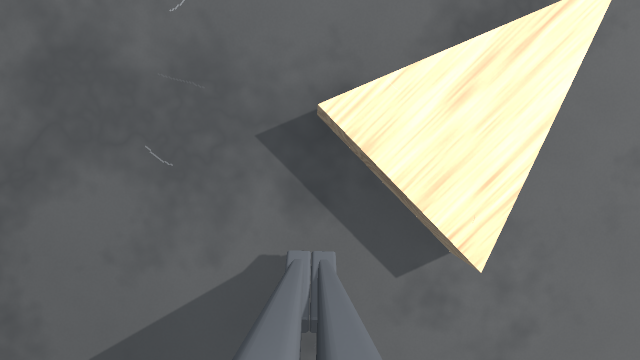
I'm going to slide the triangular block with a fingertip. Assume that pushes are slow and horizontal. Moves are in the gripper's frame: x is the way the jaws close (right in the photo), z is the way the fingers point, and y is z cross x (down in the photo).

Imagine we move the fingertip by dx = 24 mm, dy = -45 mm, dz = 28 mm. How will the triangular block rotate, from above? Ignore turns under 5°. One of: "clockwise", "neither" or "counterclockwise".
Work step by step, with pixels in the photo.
The push goes from (311, 257) to (383, 109).
In the photo, it goes mostly up.
The center of mass is at (457, 123).
The push's line passes left of the center of mass.
Pushing up, left of the center of mass, turns it clockwise.
Answer: clockwise
